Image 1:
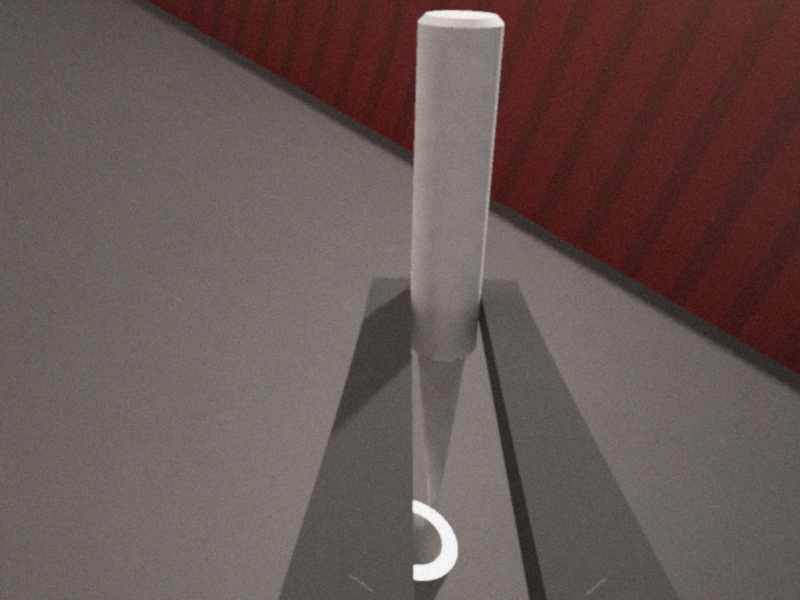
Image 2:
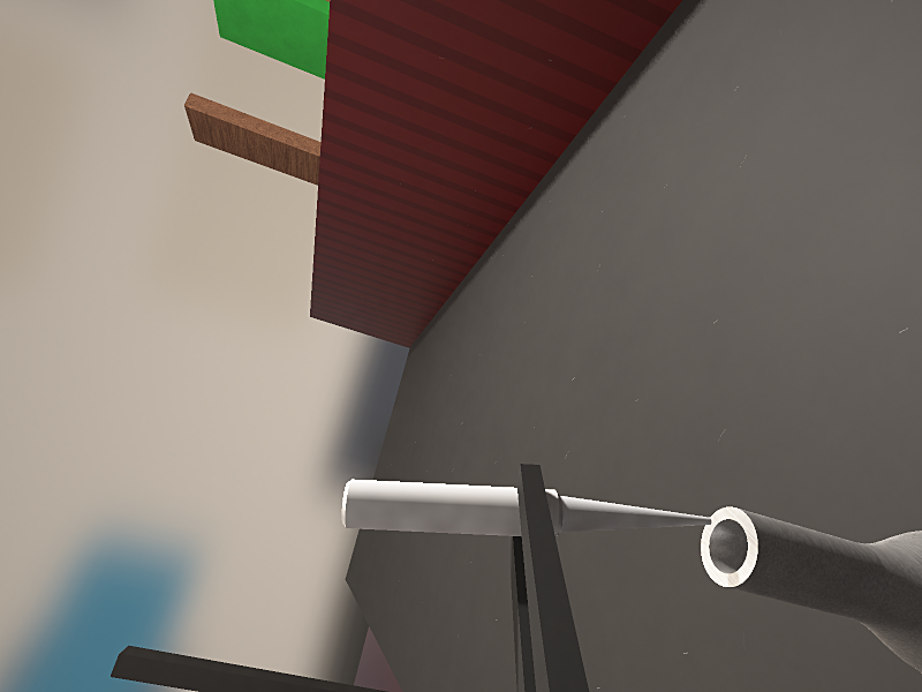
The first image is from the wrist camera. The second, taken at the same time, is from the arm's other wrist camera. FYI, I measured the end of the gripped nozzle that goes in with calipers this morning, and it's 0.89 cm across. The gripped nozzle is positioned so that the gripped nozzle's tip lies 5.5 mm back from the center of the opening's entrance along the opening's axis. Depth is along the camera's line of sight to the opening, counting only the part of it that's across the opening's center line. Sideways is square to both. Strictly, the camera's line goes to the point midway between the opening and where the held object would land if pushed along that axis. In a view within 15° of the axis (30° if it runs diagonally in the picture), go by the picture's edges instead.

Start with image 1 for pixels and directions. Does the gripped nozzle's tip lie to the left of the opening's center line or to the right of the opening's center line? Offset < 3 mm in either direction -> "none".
none
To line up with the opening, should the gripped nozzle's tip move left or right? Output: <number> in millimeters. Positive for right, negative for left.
-1.2
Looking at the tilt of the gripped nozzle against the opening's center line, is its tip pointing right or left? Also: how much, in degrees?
right, 16°
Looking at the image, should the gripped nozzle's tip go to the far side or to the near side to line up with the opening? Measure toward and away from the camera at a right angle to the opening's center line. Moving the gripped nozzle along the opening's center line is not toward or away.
near side
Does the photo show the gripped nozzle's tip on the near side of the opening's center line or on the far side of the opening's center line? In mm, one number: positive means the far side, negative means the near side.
4.7
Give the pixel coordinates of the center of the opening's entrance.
[411, 536]
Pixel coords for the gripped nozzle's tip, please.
[433, 506]
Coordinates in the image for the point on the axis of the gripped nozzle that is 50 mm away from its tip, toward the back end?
[445, 290]
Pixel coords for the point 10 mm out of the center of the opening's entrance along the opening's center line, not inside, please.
[427, 502]
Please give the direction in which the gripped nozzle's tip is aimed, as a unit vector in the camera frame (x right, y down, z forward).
[-0.02, 0.88, 0.48]
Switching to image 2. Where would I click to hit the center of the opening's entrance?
[727, 545]
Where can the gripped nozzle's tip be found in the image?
[709, 521]
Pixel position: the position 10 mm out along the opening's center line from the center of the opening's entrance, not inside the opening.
[694, 536]
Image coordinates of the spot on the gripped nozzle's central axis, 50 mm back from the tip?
[514, 511]
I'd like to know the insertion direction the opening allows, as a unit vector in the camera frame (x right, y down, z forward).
[0.93, 0.30, 0.20]
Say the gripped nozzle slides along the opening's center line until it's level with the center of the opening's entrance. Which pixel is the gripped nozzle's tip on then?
[728, 526]
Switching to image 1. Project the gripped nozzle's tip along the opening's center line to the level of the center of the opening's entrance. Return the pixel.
[424, 524]
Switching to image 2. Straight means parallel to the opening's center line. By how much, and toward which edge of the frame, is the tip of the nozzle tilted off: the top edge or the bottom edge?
12° toward the top edge
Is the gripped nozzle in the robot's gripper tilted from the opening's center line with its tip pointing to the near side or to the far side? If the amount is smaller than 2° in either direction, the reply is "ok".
near side
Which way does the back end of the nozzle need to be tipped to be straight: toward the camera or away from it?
The back end needs to be tipped toward the camera.
